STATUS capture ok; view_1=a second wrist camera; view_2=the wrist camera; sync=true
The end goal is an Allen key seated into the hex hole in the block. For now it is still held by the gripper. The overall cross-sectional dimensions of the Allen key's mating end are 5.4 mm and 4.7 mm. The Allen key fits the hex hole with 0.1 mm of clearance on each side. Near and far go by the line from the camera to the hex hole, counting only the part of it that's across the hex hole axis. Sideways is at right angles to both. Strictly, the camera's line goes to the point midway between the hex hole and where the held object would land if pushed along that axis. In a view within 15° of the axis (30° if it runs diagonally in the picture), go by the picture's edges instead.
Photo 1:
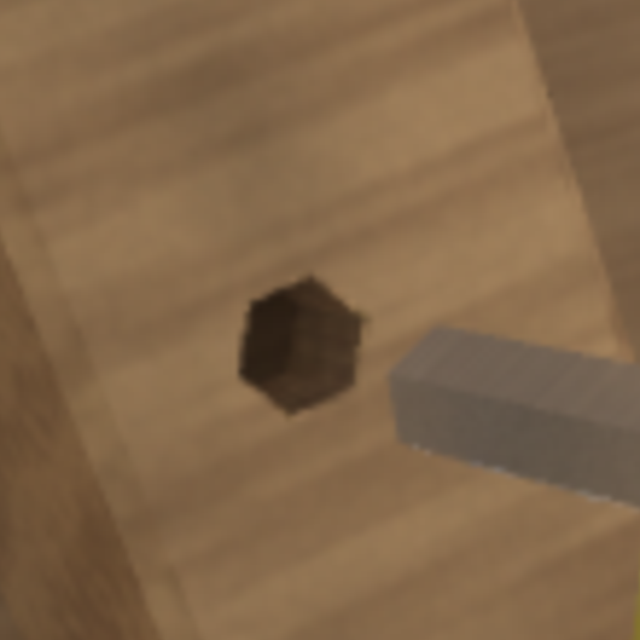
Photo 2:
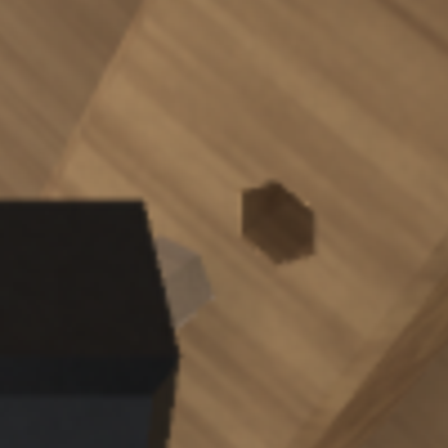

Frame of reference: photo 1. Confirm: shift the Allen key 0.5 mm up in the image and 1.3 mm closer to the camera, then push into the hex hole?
Not yet. Turn the Allen key 20° clockwise, as seen from its back end. Then make that move, and guide it straight in.
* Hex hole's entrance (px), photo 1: x=304, y=346
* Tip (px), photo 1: x=444, y=392
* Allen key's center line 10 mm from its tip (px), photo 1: x=575, y=423
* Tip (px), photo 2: x=177, y=275
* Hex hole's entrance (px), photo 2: x=275, y=225
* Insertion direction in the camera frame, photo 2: [0.71, -0.44, 0.54]
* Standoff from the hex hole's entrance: 9.8 mm
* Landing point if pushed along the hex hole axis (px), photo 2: x=274, y=203
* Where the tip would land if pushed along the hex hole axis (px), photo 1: x=331, y=365
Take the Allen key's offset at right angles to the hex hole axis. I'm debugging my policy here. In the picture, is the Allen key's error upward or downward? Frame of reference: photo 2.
Upward
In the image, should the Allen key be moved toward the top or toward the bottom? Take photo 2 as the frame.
Bottom
